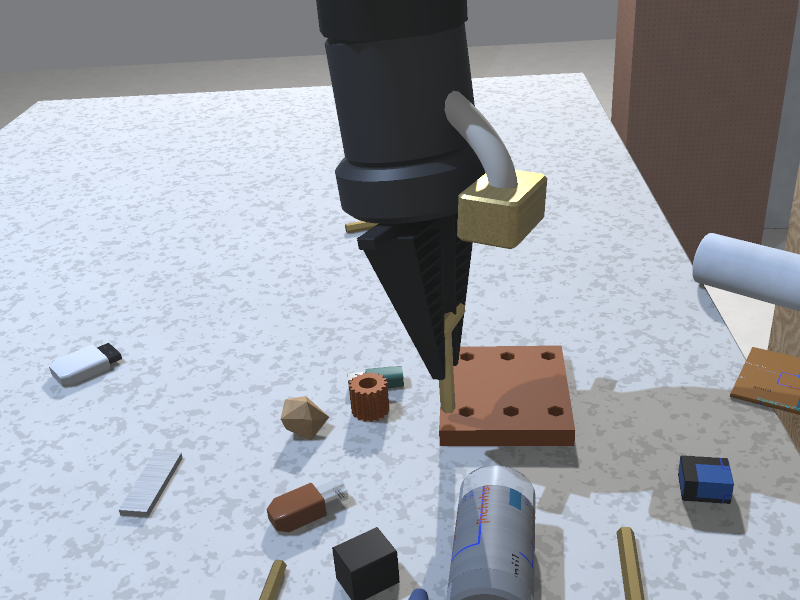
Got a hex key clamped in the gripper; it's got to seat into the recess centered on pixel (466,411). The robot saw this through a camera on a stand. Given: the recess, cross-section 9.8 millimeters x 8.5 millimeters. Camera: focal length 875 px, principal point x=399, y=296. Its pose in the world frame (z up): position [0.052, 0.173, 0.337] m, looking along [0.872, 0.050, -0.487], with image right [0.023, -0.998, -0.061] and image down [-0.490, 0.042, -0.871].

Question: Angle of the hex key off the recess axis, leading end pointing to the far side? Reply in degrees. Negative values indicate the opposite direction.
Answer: 8
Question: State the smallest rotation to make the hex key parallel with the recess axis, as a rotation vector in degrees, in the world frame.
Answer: [1, 8, 0]
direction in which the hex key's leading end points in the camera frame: [0.08, 0.79, 0.61]
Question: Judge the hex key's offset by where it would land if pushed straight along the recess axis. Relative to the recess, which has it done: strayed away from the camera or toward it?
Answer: toward
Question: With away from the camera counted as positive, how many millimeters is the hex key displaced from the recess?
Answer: -5.2 mm
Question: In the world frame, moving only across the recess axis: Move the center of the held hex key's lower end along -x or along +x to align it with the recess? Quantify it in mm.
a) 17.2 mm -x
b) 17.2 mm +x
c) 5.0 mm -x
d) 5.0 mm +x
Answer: d
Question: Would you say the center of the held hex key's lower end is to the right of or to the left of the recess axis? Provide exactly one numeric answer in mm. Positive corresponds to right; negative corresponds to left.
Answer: -11.1
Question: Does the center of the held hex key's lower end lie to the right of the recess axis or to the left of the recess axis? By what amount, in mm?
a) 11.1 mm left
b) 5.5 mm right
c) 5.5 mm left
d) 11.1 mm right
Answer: a
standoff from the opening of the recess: 6.0 mm
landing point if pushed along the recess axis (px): x=448, y=417
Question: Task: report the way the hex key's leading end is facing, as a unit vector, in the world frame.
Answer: [0.15, -0.01, -0.99]
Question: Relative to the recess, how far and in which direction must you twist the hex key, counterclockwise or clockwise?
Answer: Twist it 23° counterclockwise.
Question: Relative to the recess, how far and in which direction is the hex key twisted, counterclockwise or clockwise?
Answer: It's twisted 23° clockwise.
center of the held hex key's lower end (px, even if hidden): x=448, y=409
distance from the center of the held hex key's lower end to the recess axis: 12.2 mm
